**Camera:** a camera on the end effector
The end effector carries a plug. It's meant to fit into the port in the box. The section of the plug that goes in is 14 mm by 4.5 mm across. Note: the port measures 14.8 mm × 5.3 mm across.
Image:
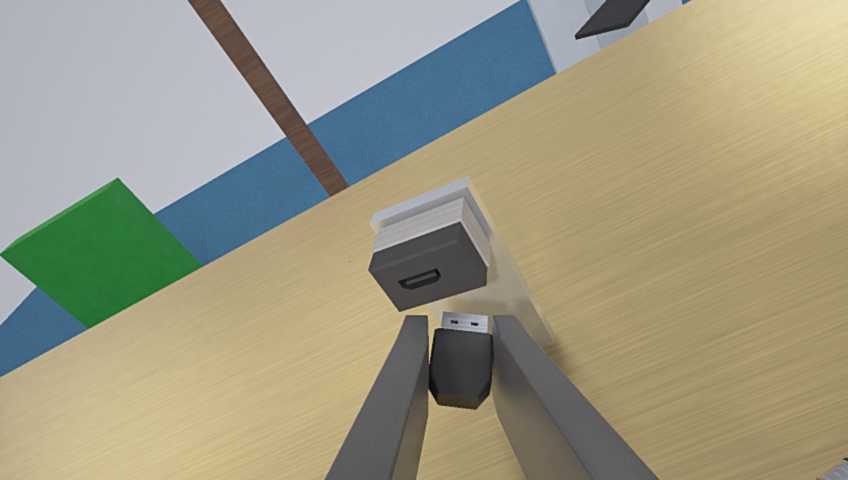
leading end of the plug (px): (464, 318)
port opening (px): (420, 280)
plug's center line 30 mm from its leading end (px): (457, 398)
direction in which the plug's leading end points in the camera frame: [0.13, -0.61, 0.78]
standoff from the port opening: 11 mm
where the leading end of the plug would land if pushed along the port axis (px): (466, 294)
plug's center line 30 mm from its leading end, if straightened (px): (457, 398)
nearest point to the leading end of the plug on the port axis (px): (416, 303)
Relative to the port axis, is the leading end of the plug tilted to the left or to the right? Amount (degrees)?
0.0°
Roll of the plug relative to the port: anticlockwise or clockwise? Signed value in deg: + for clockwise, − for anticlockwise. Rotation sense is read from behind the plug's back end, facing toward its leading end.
+29.6
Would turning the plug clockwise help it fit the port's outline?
No.
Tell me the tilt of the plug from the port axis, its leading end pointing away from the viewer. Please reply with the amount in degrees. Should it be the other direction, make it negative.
0.0
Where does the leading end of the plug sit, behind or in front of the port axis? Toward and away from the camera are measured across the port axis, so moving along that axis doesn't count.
behind
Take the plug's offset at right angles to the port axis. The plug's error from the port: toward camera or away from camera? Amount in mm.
Away from camera, 3 mm.
